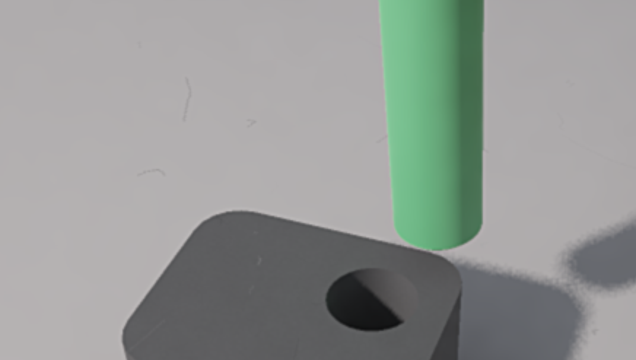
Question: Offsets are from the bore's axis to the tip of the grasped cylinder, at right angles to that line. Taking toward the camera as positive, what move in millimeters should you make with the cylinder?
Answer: 13.1 mm
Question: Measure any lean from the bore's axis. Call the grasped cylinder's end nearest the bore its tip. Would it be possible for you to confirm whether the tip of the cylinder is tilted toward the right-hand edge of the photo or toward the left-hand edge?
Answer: It is tilted toward the right-hand edge.
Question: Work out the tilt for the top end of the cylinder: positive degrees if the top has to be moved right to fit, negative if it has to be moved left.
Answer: +3°
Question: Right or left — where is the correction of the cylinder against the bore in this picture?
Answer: Left
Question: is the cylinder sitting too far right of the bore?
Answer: yes
